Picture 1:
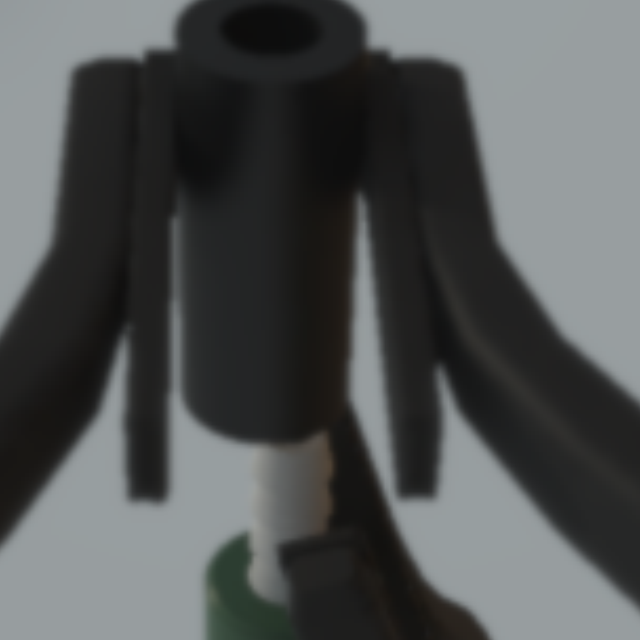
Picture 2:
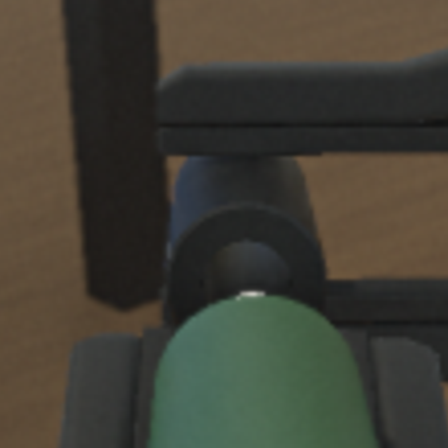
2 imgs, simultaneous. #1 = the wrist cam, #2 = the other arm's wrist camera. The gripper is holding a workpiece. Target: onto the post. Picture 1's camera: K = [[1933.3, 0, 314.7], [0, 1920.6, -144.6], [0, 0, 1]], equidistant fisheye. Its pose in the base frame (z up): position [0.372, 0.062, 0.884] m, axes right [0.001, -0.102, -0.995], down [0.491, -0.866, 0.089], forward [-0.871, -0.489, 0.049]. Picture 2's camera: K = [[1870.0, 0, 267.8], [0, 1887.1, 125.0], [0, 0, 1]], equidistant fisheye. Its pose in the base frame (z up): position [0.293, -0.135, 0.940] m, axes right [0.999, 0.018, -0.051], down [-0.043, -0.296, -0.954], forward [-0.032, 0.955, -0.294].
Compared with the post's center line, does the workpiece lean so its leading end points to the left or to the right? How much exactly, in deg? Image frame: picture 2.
0°

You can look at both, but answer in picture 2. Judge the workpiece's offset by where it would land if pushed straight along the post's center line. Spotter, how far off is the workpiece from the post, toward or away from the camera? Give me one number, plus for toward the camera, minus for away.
+1.7 mm

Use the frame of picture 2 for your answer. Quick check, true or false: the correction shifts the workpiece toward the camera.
False
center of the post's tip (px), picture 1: (292, 431)
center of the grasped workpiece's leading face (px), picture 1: (265, 391)
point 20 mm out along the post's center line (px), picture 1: (299, 176)
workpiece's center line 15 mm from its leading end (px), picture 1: (268, 199)
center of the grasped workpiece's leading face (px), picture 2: (246, 284)
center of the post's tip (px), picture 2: (252, 324)
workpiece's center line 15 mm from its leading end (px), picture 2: (242, 231)
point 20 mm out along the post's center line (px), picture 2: (246, 249)
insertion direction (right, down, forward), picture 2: [0.03, 0.17, -0.99]
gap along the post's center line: 3.2 mm
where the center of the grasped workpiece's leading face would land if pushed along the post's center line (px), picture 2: (247, 297)
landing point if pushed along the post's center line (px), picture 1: (264, 427)

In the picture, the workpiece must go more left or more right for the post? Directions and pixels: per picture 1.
More right

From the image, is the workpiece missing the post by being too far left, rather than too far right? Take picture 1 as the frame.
Yes
